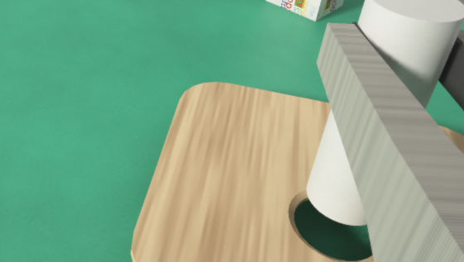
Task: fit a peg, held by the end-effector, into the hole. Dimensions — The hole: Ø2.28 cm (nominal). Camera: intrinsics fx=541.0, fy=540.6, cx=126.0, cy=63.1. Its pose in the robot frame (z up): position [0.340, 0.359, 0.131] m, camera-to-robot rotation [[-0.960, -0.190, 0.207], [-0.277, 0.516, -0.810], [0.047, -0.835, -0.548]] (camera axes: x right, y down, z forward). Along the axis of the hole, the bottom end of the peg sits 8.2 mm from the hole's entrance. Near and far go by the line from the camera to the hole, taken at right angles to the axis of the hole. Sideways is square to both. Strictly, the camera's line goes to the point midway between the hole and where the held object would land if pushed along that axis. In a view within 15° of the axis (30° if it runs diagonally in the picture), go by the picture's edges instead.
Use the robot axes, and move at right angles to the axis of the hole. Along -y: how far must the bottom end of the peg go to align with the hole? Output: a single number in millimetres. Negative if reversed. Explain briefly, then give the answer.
Move right ≈ 0.9 mm, along [-0.96, 0.28, 0.00]
Move to the far side ≈ -1.3 mm, along [-0.28, -0.96, 0.00]
y: 0.9 × 0.28 + -1.3 × -0.96 = 1.5 mm
Final answer: -1.5
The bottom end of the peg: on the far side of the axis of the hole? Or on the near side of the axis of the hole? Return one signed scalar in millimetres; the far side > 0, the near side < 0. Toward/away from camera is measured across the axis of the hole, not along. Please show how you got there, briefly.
Bottom at [343, 197], hole at [337, 222]
Gap along the axis ≈ 8.2 mm
Pushed straight in, it lands at [335, 218]
Its miss has a component of 3.4 px to the far side
Scale that way ≈ 2.54 px/mm
Offset = 3.4 / 2.54 = 1.3 mm
Final answer: 1.3
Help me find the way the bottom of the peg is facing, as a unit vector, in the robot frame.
[0.00, 0.01, -1.00]
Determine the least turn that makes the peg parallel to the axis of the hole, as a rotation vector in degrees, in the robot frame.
[-1, 0, 0]
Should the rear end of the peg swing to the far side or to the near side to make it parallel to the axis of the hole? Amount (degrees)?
1 deg to the near side
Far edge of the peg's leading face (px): [351, 176]
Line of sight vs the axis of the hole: 46 deg
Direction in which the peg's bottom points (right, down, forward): [-0.05, 0.84, 0.54]
